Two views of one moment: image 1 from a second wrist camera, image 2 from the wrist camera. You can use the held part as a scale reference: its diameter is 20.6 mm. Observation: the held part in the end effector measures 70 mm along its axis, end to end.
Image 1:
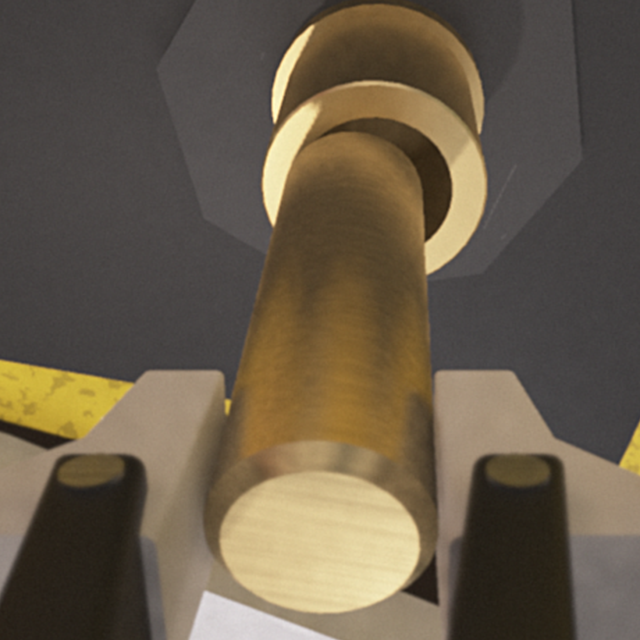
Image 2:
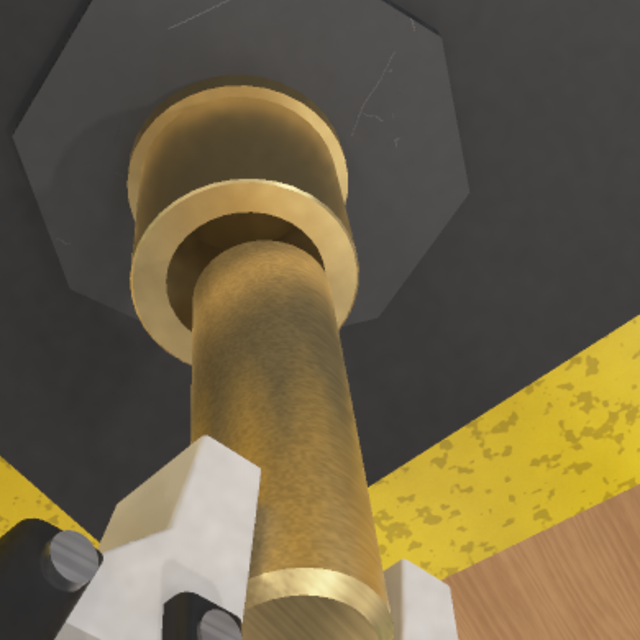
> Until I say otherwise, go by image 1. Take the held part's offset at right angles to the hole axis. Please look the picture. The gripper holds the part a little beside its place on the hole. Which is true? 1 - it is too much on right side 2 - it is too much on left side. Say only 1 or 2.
2
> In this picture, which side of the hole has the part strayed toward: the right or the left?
It has strayed toward the left.
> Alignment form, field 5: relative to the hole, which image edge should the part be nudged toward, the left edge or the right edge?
Right edge
